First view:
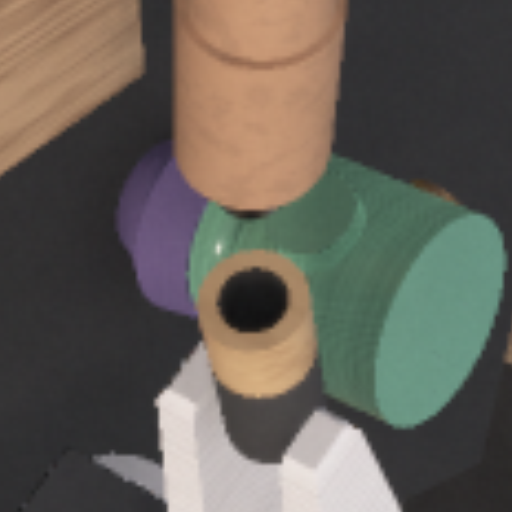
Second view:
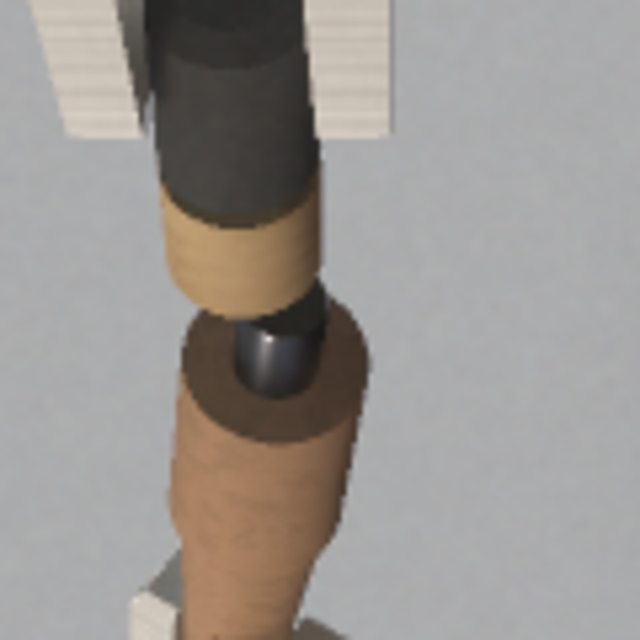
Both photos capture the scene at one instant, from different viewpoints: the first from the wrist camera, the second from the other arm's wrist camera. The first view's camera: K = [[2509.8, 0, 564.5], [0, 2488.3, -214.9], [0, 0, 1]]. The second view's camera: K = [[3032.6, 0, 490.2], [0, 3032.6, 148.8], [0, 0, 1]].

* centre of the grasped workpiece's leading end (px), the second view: (284, 300)
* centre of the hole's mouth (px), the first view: (253, 300)
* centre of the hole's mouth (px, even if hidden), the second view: (244, 252)
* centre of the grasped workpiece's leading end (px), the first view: (249, 190)
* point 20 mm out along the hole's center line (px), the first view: (230, 179)

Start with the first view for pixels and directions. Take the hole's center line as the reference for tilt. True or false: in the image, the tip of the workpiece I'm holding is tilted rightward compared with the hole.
False

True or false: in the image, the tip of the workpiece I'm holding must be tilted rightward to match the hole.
True
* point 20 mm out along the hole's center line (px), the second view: (255, 434)
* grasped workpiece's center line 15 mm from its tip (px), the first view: (255, 90)
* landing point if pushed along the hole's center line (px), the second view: (280, 198)
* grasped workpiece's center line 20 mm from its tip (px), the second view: (263, 449)

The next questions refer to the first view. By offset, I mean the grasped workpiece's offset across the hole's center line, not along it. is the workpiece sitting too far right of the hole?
yes

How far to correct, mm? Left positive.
1.3 mm

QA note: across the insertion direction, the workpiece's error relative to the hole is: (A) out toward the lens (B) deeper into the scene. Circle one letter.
B

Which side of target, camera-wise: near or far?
Far.
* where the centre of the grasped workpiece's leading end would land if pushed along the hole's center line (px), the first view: (261, 252)

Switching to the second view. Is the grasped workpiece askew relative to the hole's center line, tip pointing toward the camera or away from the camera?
toward

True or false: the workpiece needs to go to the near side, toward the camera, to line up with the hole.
True

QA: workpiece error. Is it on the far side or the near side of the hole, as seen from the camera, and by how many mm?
Far side, 3.7 mm
